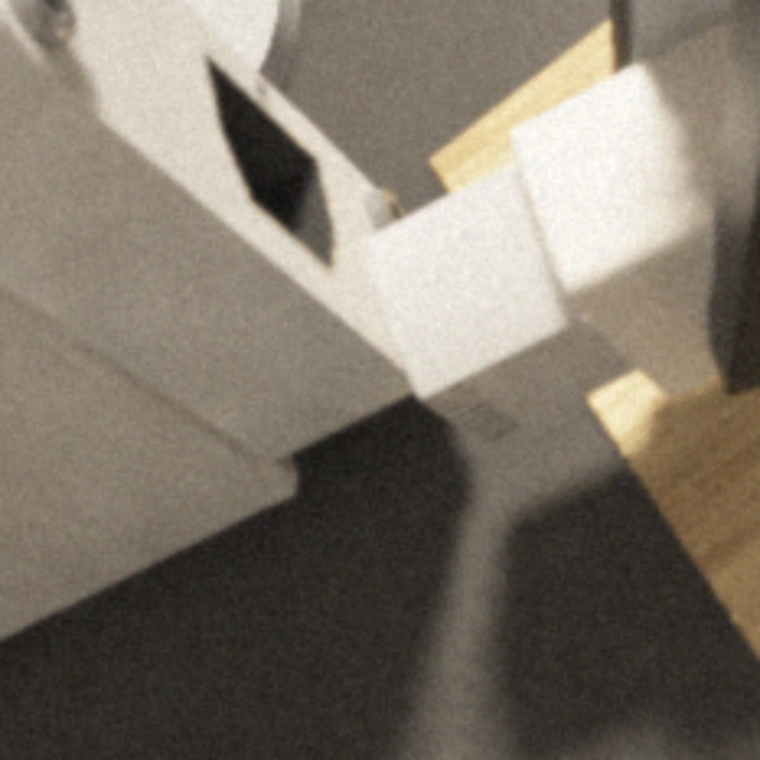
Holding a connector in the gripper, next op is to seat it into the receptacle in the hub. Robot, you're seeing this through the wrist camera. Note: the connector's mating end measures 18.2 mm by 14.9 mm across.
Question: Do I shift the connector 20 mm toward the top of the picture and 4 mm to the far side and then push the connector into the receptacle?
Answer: No. Twist the connector 4.4 degrees clockwise, as seen from its rear end. Then make that move, and push it straight in.
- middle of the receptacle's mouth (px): [277, 172]
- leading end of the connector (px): [430, 352]
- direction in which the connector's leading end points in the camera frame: [-0.88, 0.44, 0.18]
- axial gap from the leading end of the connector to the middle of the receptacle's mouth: 6 mm
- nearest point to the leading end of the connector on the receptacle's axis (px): [334, 141]
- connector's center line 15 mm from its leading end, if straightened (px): [580, 276]
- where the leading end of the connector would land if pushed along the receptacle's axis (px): [372, 381]
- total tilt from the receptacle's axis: 0.0 degrees
